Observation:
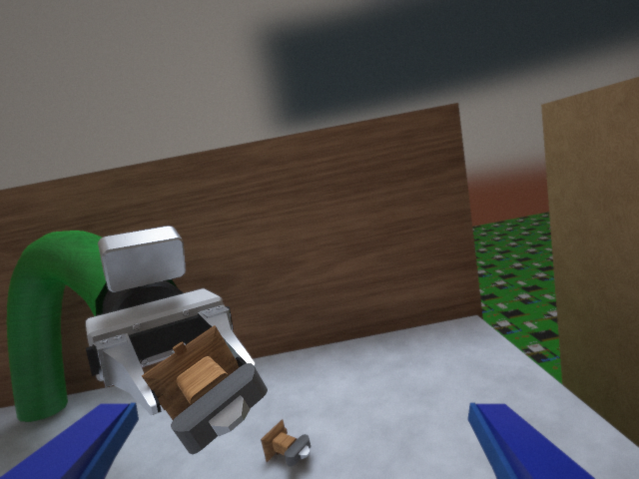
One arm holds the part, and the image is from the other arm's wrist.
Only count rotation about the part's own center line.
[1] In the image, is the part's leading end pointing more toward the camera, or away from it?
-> Toward
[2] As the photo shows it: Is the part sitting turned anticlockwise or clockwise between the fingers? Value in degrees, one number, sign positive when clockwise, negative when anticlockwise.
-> -19
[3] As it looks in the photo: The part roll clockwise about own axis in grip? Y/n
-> No
